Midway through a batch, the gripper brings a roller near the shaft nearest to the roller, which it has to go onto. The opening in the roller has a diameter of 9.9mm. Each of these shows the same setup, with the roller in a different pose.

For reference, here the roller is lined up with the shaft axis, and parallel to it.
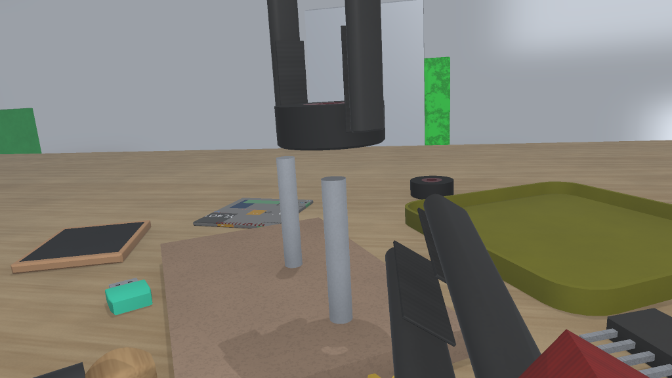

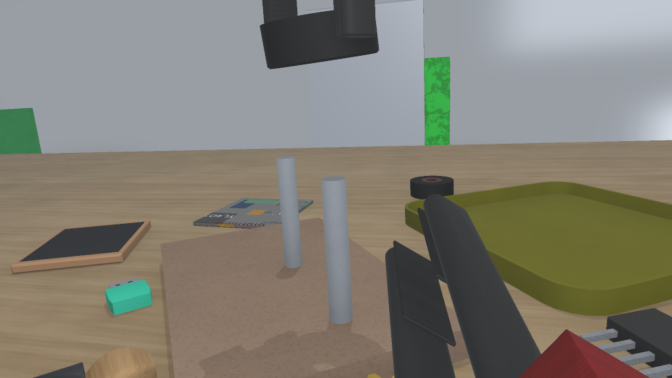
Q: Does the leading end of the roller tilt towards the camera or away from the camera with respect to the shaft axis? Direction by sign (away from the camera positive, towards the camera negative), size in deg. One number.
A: 4
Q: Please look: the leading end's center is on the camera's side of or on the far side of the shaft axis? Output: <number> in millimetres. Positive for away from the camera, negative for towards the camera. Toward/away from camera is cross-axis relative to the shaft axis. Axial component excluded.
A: -1
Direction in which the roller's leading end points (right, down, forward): [0.15, 0.95, 0.28]

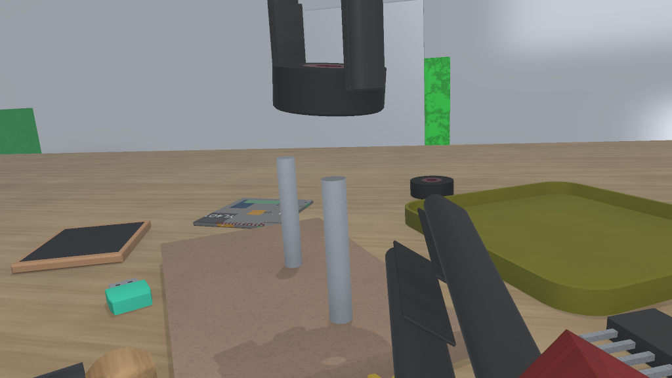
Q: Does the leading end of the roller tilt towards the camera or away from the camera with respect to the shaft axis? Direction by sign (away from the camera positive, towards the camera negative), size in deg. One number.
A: 6
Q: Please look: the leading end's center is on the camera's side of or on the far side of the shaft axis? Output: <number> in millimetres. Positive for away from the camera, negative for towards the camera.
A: -2
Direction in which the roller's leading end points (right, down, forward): [-0.03, 0.95, 0.32]
